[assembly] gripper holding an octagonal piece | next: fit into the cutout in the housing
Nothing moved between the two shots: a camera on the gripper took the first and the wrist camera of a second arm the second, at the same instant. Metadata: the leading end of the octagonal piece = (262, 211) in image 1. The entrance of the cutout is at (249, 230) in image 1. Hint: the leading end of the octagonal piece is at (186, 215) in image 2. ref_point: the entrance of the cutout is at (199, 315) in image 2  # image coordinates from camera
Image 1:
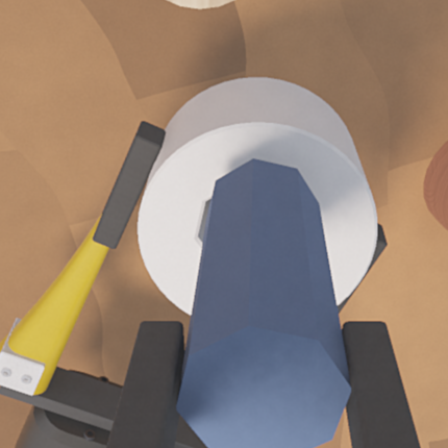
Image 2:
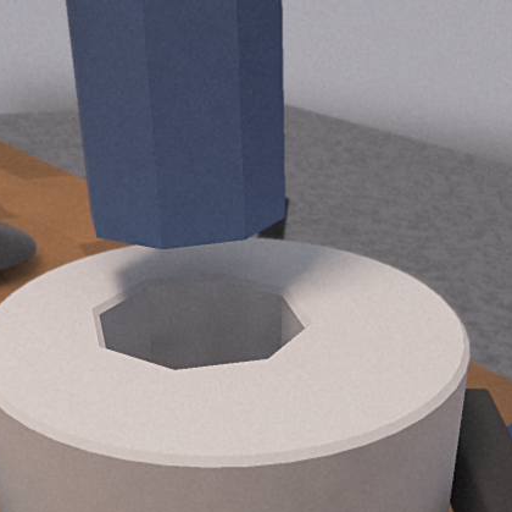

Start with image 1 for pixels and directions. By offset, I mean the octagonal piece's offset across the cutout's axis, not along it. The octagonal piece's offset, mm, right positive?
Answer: 3.9 mm

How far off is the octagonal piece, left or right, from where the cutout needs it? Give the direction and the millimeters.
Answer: 3.9 mm right

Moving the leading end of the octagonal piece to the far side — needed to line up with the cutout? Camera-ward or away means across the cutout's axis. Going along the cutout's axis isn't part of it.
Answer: Yes

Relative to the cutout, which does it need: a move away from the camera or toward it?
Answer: away

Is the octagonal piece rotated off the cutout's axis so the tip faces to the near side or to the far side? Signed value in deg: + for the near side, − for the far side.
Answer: -2

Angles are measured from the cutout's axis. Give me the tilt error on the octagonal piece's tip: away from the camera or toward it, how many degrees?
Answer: Away from the camera, 2°

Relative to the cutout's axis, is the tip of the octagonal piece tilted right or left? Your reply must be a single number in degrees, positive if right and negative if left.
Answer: +1

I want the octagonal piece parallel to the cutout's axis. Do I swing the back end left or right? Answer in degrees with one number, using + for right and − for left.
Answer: +1
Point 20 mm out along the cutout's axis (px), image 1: (249, 264)
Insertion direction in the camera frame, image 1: [0.01, -0.50, 0.87]
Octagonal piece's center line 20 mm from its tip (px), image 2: (177, 89)
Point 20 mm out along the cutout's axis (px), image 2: (196, 190)
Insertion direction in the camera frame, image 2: [0.01, 0.89, 0.45]
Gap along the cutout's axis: 11.9 mm
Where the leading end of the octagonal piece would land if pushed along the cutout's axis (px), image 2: (188, 282)
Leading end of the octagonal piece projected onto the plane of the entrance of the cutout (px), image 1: (261, 193)

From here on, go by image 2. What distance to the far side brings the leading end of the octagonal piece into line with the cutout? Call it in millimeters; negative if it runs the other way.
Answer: -13.0

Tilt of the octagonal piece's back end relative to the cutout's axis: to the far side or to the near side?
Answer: Far side

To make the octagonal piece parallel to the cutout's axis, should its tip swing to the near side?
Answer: No
